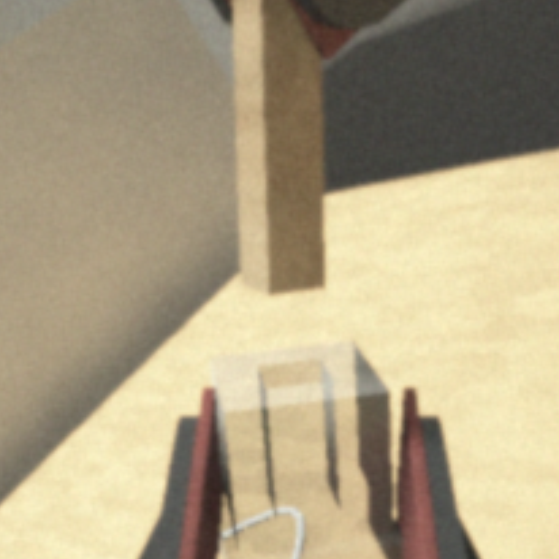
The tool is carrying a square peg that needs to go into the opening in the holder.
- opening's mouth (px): (294, 373)
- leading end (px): (283, 286)
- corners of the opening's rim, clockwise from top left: (257, 366), (320, 358), (333, 380), (266, 389)
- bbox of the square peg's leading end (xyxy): [241, 278, 325, 295]
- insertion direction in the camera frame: [0.06, 0.95, 0.31]
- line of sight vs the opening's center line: 69 degrees
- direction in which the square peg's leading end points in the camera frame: [0.02, 0.97, 0.23]
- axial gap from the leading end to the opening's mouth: 11.2 mm
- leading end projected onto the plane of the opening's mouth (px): (288, 367)
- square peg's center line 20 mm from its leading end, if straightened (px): (272, 133)
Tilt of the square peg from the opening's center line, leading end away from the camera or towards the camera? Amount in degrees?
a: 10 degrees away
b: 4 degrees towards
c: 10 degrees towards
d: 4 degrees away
b
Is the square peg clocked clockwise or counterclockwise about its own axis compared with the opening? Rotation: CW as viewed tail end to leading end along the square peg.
counterclockwise
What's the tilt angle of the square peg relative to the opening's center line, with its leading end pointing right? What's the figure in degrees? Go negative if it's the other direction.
-2
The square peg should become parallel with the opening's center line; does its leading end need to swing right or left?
right
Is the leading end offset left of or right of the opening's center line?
left
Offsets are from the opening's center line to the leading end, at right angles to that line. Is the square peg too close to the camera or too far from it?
Too far
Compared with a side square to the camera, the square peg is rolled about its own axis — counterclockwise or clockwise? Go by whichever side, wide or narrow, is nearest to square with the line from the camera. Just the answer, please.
counterclockwise
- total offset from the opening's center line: 2.3 mm
